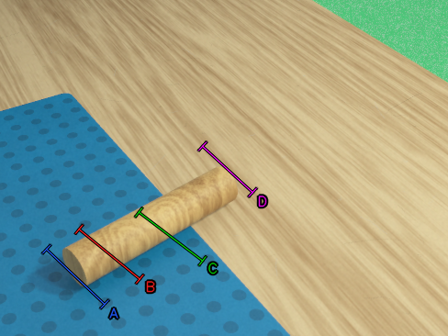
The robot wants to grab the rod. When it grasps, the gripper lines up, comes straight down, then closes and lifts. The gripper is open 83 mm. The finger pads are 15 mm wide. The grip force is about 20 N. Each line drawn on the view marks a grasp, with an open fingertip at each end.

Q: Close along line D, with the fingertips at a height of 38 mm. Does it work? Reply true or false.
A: false
